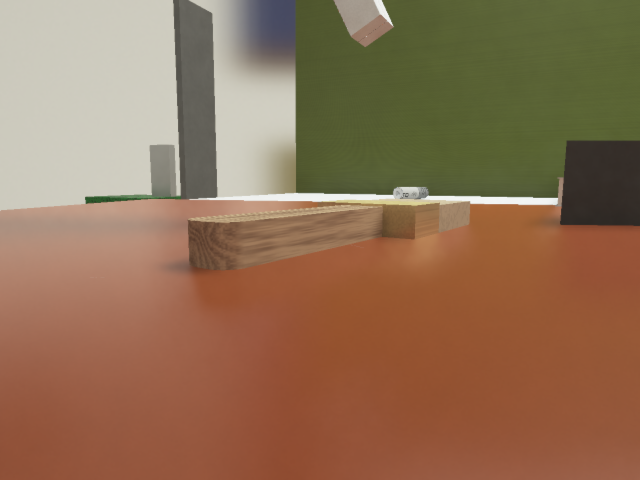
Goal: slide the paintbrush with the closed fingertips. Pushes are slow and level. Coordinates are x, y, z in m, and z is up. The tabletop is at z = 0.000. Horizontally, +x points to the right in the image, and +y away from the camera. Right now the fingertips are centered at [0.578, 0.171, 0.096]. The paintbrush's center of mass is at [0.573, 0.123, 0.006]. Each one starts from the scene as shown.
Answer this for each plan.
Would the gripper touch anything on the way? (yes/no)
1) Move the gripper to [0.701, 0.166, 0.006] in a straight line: yes
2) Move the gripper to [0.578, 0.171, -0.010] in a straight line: yes
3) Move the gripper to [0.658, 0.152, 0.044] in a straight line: no
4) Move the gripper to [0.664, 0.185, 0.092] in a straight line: no
